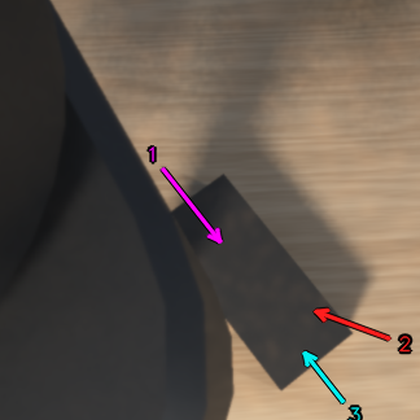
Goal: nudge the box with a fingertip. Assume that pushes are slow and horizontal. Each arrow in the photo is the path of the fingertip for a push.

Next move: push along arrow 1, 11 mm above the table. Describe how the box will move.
It slides along with almost no turn.
